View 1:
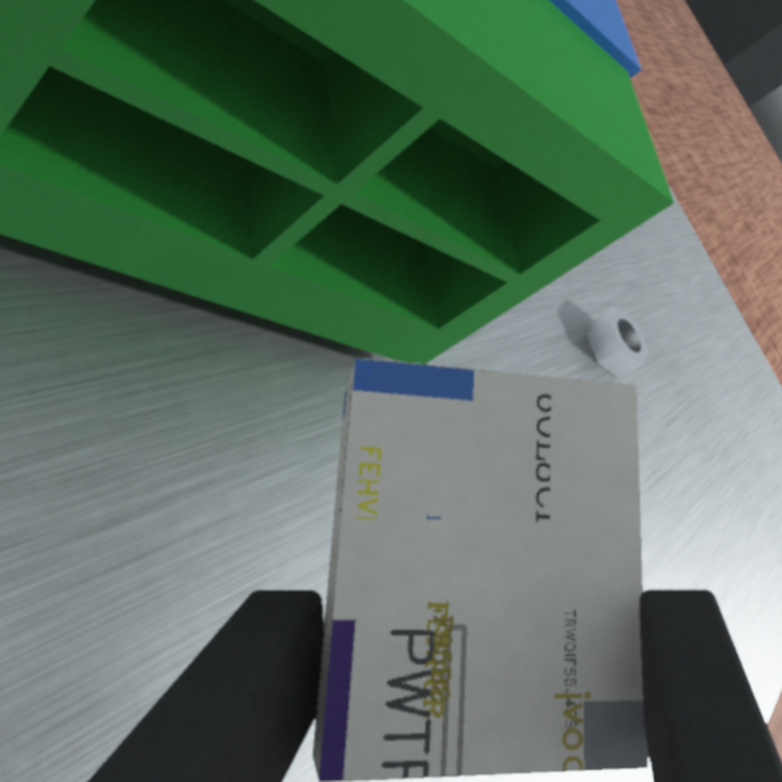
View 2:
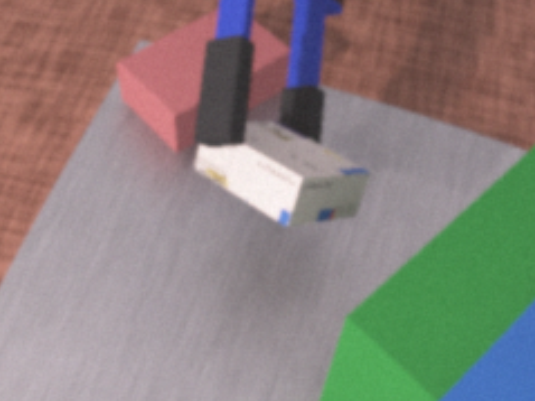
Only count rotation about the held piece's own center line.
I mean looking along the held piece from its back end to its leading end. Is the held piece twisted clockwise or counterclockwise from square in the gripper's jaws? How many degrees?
clockwise, 20°

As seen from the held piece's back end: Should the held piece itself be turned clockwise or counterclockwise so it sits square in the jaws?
counterclockwise

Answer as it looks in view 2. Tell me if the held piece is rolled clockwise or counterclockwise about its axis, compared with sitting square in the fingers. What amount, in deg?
counterclockwise, 20°

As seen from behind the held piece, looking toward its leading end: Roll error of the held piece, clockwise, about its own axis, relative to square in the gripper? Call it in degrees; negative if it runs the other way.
20
